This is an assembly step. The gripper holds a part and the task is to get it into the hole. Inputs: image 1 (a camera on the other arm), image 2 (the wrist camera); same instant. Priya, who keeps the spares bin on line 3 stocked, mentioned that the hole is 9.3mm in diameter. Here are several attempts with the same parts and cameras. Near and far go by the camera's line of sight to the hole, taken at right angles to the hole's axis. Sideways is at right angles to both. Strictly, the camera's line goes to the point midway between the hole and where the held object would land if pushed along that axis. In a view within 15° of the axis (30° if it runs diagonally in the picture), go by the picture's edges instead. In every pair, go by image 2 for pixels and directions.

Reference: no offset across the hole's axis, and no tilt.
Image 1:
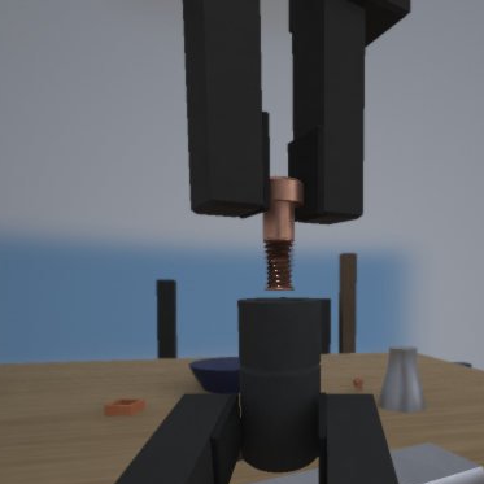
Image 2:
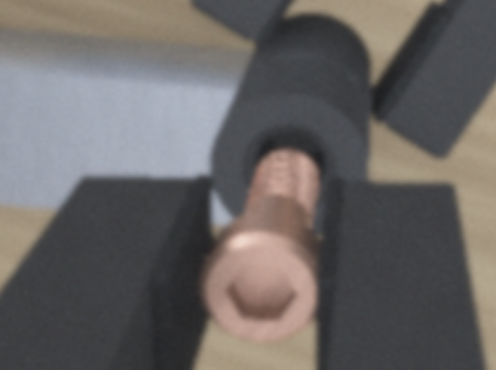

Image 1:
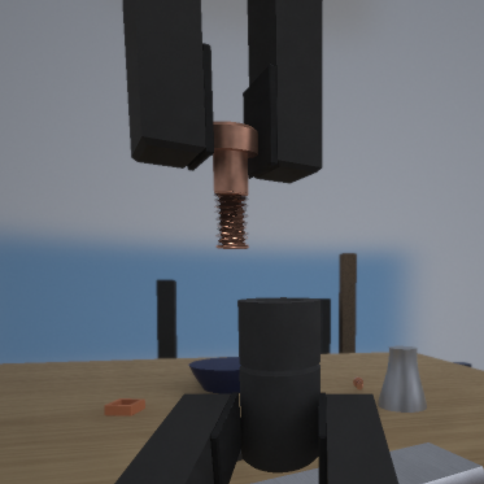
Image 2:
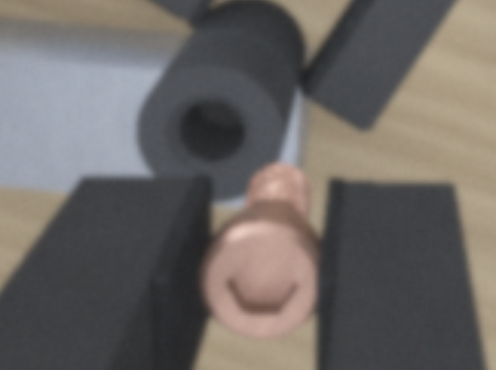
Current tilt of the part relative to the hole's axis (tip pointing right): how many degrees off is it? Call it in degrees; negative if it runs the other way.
0
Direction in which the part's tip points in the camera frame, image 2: [-0.05, -0.15, 0.99]

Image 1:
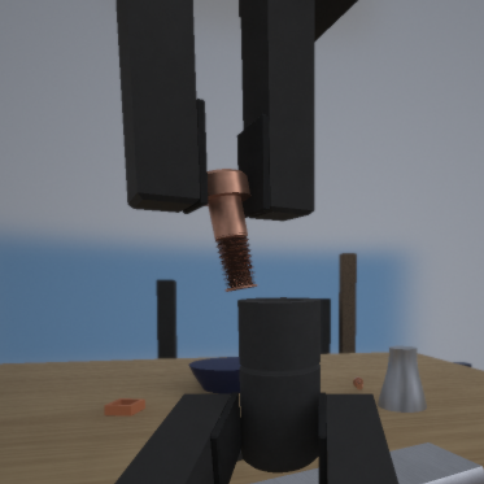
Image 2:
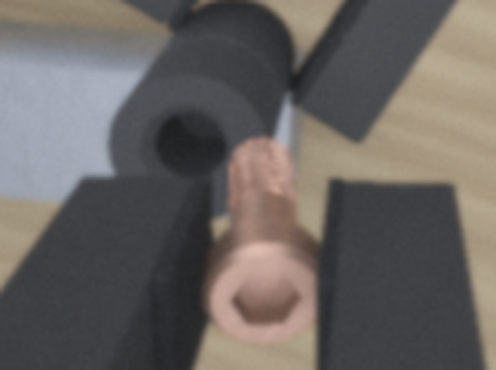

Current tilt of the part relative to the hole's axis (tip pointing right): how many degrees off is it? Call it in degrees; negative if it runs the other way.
-10
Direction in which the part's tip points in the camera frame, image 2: [-0.14, -0.36, 0.92]

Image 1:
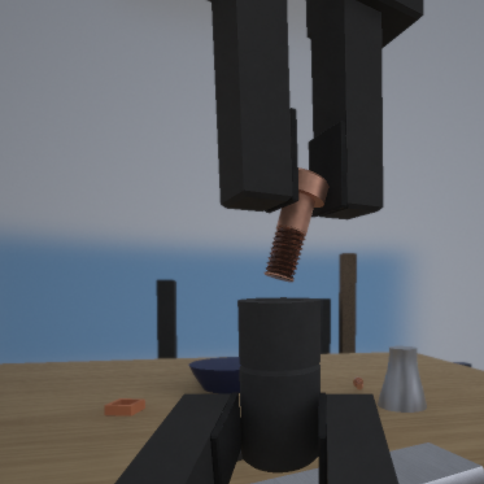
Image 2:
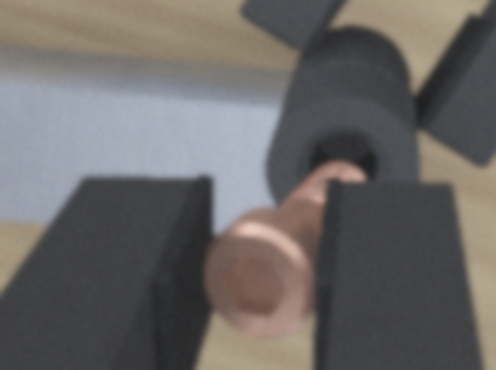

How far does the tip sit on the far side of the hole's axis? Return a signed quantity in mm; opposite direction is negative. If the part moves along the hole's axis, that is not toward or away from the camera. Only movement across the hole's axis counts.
0

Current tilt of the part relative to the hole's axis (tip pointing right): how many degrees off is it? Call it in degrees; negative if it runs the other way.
17
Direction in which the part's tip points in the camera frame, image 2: [0.28, -0.18, 0.94]
